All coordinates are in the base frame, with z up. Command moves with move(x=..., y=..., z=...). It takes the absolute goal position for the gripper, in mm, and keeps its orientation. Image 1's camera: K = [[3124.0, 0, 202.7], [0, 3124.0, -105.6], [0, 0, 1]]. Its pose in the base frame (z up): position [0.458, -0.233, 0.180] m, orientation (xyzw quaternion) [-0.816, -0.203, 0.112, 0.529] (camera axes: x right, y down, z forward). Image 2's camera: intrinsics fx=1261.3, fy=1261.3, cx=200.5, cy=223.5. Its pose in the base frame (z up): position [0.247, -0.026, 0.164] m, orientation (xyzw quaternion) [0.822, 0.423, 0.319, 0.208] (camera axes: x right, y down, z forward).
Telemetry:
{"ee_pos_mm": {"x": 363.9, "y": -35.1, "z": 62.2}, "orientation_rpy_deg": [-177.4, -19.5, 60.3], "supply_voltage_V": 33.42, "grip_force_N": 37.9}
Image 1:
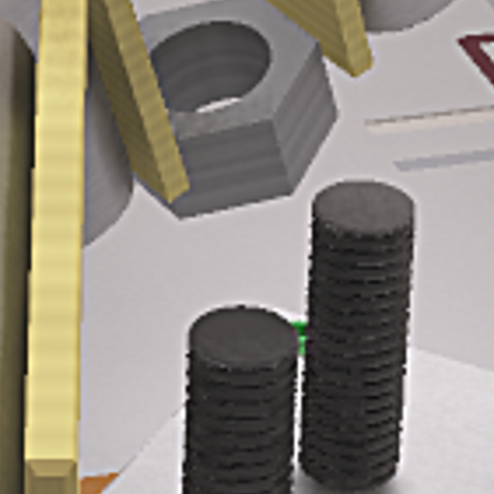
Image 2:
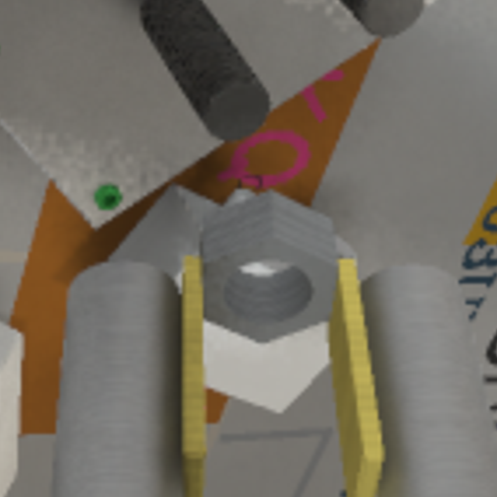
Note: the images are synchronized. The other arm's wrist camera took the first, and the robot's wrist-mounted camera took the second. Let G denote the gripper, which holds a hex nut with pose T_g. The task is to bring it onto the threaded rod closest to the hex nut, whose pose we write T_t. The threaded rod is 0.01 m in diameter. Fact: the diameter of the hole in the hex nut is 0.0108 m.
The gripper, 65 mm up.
move(x=363.9, y=-35.1, z=127.2)
